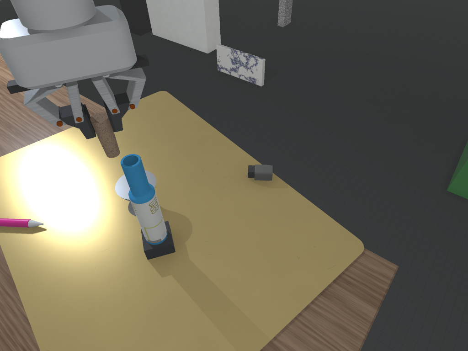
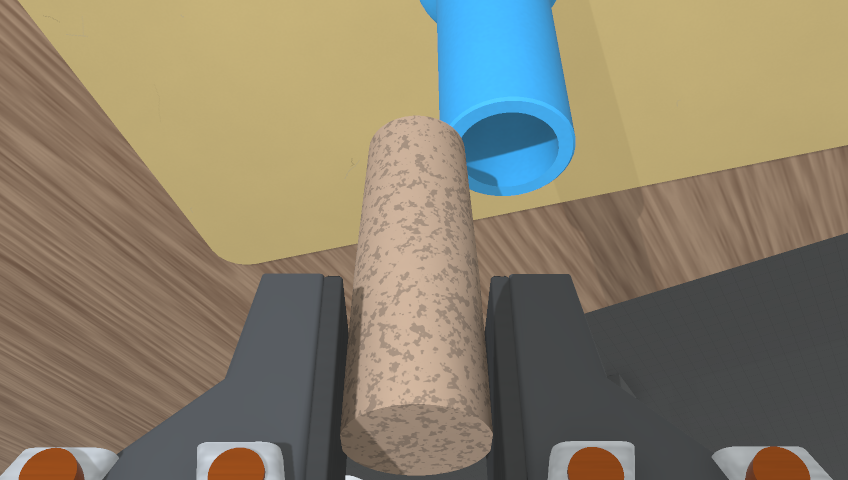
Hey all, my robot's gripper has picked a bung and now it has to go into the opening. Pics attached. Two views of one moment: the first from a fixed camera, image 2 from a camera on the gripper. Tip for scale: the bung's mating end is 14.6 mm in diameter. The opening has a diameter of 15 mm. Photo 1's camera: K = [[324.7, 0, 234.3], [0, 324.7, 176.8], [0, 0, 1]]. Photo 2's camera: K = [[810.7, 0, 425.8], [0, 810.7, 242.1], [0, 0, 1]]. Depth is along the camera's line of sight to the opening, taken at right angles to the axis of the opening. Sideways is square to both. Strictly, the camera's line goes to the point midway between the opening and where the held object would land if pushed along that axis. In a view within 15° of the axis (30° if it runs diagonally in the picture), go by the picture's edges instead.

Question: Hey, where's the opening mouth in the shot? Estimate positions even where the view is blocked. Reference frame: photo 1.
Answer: (130, 160)
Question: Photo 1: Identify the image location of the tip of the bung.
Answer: (113, 153)
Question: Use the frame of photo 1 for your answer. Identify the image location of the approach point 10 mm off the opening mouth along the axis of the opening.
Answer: (128, 152)
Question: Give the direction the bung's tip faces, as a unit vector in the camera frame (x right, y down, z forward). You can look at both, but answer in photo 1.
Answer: [0.02, 0.69, 0.72]
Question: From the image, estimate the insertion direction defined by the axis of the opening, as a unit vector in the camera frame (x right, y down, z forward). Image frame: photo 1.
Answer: [0.02, 0.69, 0.72]
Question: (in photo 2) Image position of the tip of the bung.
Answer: (416, 152)
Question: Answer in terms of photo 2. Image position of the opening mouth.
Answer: (507, 151)
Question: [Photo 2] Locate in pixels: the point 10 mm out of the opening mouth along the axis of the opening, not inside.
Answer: (513, 200)
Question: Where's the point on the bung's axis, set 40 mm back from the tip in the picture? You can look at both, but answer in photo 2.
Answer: (416, 422)
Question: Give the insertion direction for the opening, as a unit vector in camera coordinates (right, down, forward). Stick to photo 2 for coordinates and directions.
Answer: [-0.01, -0.76, 0.65]
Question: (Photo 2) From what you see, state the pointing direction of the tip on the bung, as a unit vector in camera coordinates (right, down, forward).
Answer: [-0.01, -0.76, 0.65]
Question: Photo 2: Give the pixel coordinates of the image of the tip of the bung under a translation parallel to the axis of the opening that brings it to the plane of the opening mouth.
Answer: (416, 112)
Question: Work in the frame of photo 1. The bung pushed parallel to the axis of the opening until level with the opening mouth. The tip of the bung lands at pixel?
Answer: (115, 159)
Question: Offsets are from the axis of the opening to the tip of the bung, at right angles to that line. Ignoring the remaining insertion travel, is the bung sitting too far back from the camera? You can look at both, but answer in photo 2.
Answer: No.
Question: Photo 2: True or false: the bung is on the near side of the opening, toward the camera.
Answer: True
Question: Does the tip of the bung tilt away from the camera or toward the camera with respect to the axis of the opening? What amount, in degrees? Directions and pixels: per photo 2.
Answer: 0°
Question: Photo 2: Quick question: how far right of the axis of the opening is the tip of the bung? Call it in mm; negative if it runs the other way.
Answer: -13
